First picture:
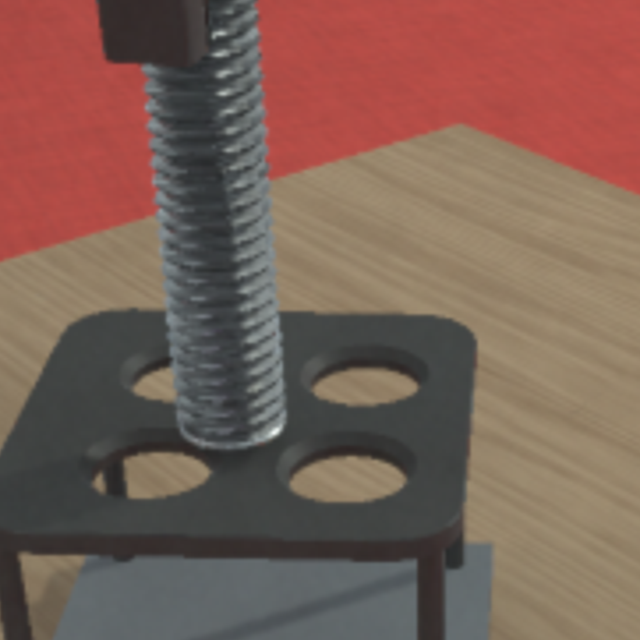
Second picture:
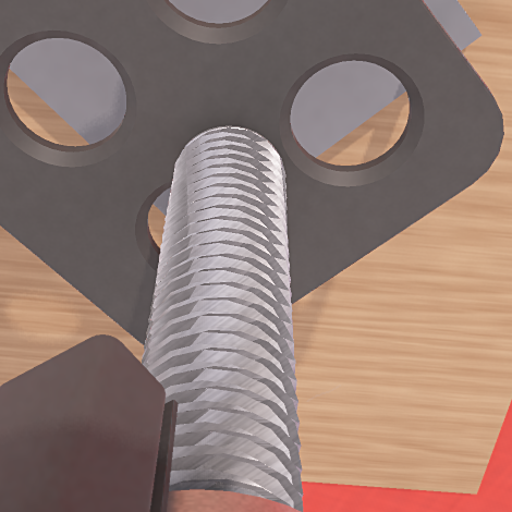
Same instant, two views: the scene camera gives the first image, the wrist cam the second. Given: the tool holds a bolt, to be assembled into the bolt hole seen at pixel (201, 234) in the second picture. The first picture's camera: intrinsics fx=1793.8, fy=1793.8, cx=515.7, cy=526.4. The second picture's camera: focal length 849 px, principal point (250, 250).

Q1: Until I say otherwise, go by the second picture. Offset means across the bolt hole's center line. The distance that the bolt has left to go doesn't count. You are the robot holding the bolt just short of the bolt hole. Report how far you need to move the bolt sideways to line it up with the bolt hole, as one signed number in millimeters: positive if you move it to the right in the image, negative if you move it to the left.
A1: -4.3 mm

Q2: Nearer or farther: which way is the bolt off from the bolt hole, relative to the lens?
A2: Nearer

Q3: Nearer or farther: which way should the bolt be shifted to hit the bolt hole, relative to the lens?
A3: Farther
